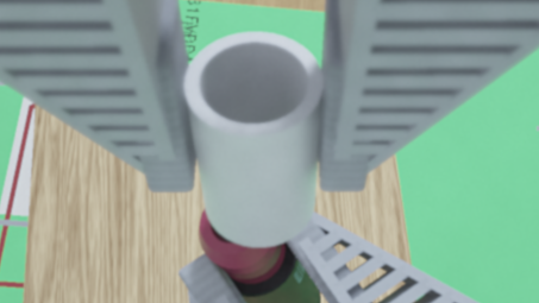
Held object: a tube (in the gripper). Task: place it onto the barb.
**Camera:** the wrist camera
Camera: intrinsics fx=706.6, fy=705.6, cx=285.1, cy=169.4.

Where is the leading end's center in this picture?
(260, 199)
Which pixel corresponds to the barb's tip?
(230, 223)
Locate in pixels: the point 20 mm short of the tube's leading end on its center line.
(256, 132)
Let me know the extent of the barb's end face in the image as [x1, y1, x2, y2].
[199, 193, 261, 254]
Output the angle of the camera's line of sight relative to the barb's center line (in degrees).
16
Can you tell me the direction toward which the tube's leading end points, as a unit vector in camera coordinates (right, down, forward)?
[0.00, 0.57, 0.82]
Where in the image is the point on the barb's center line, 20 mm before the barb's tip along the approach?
(209, 197)
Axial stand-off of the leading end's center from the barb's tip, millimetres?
7.7 mm
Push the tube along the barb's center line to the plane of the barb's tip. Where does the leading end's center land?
(265, 209)
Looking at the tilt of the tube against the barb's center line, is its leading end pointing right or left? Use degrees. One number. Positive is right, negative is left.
-6
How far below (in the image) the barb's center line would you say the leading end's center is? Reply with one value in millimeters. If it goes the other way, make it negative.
-2.6
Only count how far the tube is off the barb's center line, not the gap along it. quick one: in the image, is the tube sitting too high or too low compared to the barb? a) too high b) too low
a
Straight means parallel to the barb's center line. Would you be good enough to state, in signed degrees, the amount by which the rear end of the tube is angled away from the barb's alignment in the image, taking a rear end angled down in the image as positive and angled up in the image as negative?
-18°
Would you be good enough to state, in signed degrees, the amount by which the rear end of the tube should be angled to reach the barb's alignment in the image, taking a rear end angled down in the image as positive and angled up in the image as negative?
+18°
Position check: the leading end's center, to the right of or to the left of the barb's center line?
Right
